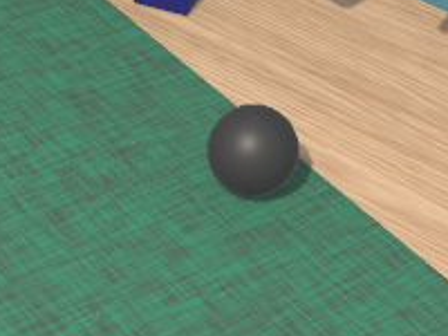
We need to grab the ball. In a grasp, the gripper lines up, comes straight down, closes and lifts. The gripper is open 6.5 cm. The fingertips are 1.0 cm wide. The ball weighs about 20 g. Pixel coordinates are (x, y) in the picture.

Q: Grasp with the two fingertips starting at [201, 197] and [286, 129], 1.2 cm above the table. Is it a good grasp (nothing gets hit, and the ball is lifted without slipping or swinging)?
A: Yes
